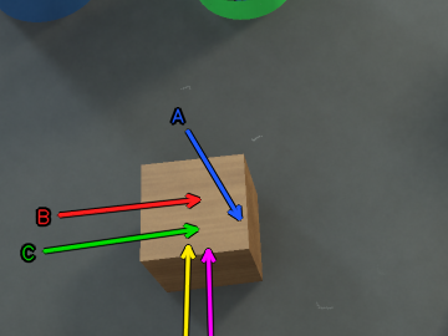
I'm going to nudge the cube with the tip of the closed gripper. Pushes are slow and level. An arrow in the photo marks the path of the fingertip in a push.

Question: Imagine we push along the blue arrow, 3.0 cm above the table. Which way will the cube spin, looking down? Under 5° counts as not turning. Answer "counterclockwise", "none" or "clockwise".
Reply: clockwise

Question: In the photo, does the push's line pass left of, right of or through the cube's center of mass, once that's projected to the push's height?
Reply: Right of it
